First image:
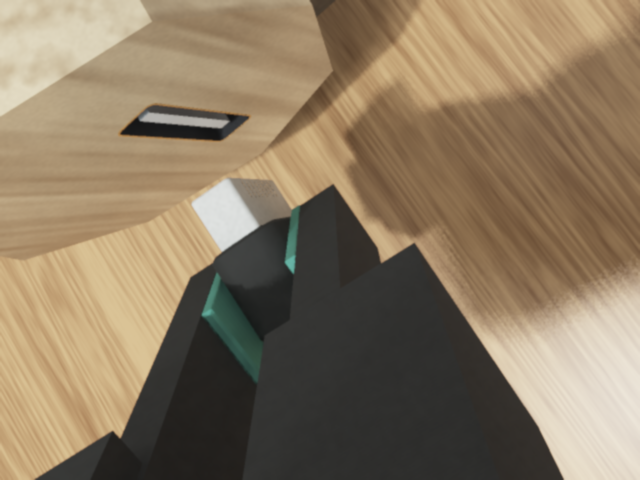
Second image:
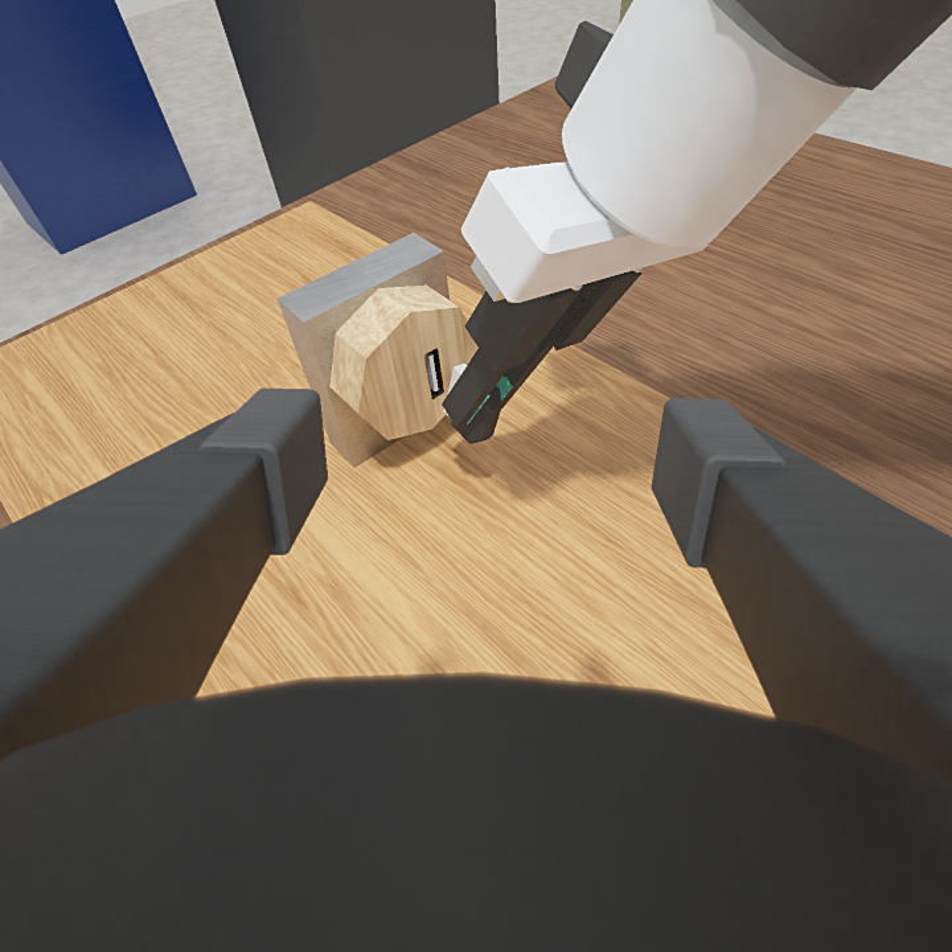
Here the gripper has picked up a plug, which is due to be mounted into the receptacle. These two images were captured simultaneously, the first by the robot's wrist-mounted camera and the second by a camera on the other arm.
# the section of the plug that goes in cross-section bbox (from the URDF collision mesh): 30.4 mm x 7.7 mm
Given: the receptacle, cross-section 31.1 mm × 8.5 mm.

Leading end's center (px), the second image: (453, 387)
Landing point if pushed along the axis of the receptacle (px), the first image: (195, 121)
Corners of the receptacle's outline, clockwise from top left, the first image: (116, 134), (150, 103), (251, 116), (222, 141)
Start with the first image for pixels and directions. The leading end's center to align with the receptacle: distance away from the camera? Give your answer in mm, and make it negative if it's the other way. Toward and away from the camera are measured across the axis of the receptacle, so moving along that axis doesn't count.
0.1
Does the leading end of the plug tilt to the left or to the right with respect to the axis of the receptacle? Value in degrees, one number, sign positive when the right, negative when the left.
-3
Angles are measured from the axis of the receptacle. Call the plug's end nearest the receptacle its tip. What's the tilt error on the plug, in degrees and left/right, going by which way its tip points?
3° left
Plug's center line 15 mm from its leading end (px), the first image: (281, 261)
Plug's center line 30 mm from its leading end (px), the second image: (491, 423)
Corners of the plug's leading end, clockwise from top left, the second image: (453, 366), (465, 362), (454, 407), (443, 412)
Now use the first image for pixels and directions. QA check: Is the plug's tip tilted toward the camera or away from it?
The tip is tilted 7° toward the camera.
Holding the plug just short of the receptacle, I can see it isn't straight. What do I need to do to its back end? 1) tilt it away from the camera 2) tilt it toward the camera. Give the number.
2
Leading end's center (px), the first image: (235, 190)
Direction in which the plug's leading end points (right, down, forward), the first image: [-0.54, -0.84, 0.04]
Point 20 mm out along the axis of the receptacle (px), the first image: (244, 217)
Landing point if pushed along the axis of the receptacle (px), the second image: (436, 374)
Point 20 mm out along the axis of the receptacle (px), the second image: (458, 393)
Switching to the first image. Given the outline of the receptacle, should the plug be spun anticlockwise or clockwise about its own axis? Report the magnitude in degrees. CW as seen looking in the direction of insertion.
Anticlockwise, 14°
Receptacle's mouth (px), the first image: (190, 124)
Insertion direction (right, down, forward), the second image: [-0.64, -0.56, 0.53]
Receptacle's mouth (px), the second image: (434, 374)
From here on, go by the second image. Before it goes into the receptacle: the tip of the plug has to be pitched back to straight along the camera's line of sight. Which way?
Away from the lens
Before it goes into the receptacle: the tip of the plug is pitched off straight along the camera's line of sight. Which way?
Toward the lens
